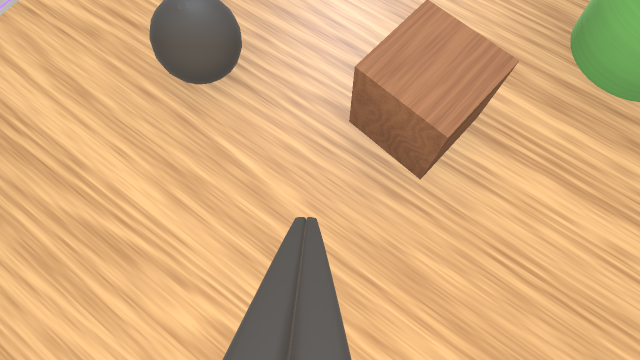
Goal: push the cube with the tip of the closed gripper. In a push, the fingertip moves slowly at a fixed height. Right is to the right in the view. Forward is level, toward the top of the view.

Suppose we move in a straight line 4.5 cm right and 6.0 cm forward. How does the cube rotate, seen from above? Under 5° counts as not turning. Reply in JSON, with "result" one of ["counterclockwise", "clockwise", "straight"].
{"result": "clockwise"}

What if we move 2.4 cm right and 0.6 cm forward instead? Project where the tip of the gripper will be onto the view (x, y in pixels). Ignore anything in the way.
(365, 206)

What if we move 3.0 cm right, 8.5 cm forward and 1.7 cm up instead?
(375, 16)

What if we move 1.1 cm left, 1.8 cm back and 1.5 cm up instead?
(271, 263)
